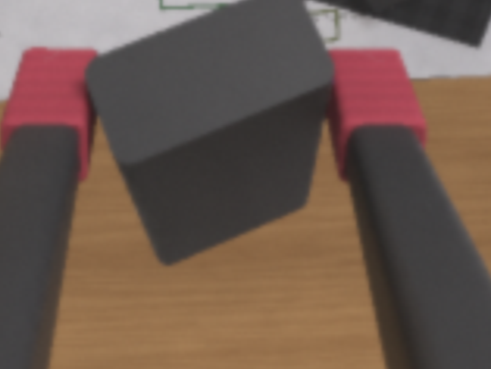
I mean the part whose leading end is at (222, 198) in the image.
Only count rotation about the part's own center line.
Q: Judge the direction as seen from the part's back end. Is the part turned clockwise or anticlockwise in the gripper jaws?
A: Anticlockwise
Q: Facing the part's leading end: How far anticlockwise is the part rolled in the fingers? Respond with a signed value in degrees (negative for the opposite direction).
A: -22
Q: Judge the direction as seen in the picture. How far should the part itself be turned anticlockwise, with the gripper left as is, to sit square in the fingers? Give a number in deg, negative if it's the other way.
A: -22
